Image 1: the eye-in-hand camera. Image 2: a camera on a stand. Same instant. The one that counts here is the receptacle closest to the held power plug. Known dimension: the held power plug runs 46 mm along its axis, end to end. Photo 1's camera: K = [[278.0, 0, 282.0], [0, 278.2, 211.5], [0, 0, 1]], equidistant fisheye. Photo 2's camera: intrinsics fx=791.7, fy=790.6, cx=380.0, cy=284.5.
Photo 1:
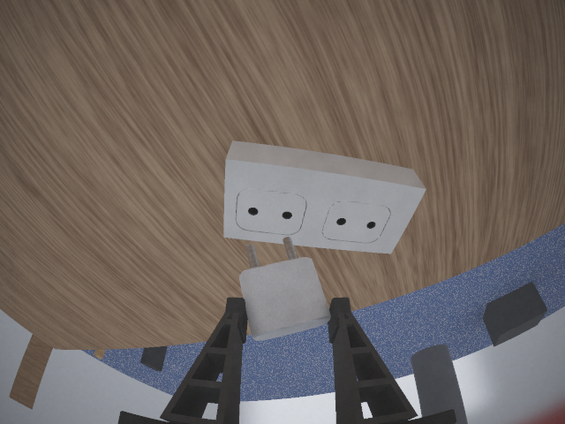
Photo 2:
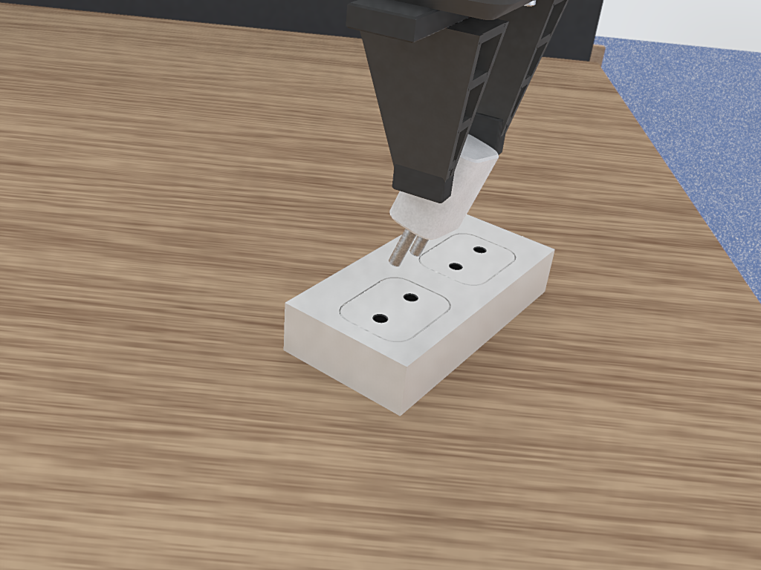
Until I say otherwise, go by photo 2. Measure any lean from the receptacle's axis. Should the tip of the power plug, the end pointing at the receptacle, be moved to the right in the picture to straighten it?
Yes

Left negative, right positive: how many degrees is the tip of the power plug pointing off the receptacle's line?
-20°

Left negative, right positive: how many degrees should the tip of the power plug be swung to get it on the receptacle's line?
20°

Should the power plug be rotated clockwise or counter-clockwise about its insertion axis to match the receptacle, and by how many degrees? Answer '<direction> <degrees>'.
clockwise 8

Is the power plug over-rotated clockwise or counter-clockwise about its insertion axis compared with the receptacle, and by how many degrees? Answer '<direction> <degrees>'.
counter-clockwise 8

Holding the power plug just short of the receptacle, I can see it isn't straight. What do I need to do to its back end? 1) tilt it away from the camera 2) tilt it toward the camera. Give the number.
2

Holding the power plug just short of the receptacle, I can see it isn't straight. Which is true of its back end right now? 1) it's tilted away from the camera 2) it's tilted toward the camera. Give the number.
1

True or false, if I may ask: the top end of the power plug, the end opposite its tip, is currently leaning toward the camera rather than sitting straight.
False

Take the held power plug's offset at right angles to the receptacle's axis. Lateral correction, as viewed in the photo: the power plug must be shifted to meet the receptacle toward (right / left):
Left
